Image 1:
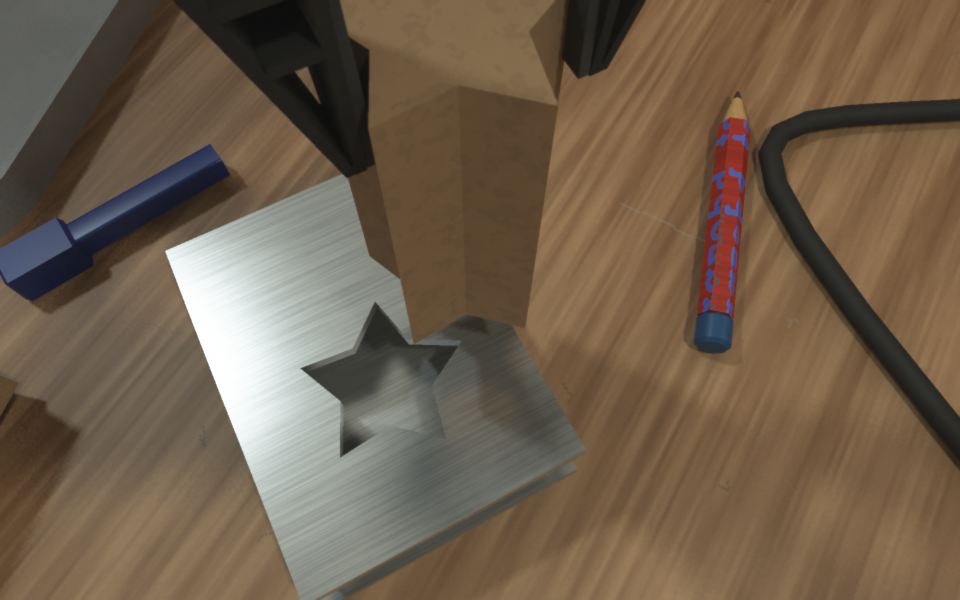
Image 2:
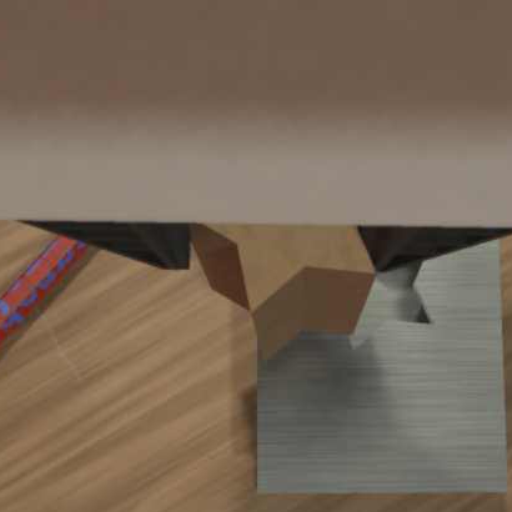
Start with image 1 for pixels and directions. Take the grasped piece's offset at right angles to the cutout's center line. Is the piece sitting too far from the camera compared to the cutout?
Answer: Yes
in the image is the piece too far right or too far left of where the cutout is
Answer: too far right
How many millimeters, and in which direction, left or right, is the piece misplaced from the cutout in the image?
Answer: 21.6 mm, right
